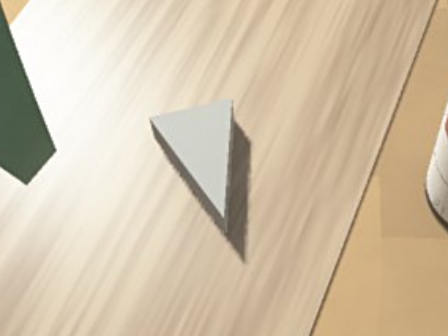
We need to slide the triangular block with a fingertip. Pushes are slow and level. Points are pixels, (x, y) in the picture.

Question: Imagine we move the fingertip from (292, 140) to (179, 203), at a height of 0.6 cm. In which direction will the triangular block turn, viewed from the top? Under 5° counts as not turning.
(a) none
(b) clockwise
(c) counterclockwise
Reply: b
